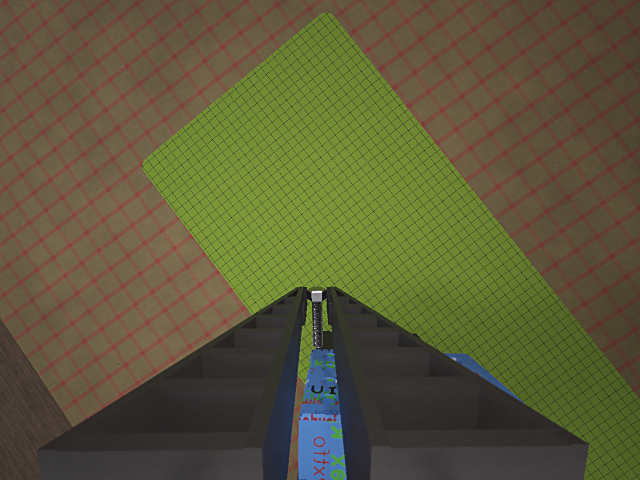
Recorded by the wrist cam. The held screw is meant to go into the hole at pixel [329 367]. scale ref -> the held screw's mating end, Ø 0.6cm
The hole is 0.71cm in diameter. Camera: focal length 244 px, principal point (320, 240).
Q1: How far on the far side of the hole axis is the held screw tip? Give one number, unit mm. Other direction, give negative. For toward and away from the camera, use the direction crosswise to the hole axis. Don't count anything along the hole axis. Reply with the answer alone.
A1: 4.8

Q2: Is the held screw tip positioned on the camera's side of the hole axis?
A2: no

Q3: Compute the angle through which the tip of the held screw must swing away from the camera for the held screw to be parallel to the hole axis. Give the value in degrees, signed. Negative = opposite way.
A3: -6

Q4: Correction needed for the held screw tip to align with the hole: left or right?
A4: right

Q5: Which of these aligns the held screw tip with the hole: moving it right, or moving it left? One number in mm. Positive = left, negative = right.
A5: -6.3

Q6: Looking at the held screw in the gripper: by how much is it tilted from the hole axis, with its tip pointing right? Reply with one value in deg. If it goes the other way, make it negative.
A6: 1

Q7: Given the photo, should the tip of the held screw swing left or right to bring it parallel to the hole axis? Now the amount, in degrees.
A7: 1 deg left

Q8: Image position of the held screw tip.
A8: (317, 345)

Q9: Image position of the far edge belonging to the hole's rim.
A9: (329, 364)

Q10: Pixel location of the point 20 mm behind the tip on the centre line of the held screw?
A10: (317, 310)

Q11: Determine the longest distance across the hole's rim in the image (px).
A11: 13

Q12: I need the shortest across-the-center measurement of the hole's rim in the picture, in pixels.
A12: 7

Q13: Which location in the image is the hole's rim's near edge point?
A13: (329, 371)

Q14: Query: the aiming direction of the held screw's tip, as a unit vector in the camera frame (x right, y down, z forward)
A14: [0.02, 0.99, 0.11]

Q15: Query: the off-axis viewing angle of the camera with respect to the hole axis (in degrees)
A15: 62

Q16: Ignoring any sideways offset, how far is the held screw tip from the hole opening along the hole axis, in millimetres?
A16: 10.0 mm

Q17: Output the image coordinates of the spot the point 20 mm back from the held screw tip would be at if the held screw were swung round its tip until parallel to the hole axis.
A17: (318, 309)

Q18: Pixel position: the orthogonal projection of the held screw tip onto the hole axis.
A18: (329, 349)

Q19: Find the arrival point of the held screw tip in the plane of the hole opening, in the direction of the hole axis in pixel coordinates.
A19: (317, 362)
